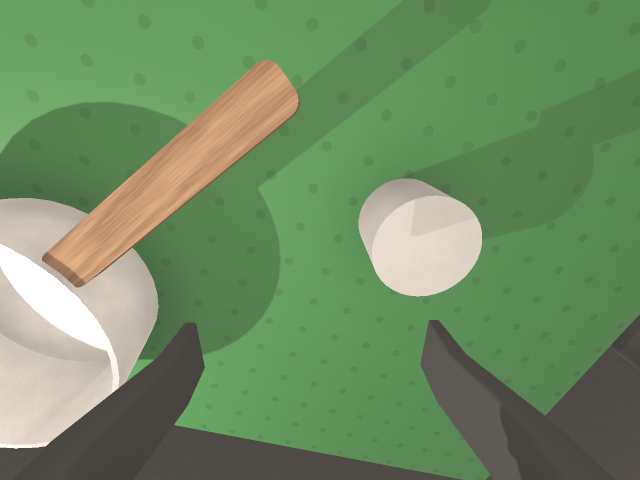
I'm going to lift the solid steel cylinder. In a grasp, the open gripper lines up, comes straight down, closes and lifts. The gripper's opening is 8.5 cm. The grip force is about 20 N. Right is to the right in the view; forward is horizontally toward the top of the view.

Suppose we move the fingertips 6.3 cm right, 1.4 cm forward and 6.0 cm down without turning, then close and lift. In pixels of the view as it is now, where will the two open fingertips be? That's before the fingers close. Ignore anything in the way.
(349, 246) and (498, 245)

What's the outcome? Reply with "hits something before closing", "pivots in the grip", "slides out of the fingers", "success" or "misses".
success

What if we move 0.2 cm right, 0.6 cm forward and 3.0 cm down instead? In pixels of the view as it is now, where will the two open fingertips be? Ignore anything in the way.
(226, 289) and (406, 288)

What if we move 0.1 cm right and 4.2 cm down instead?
(233, 286) and (396, 285)
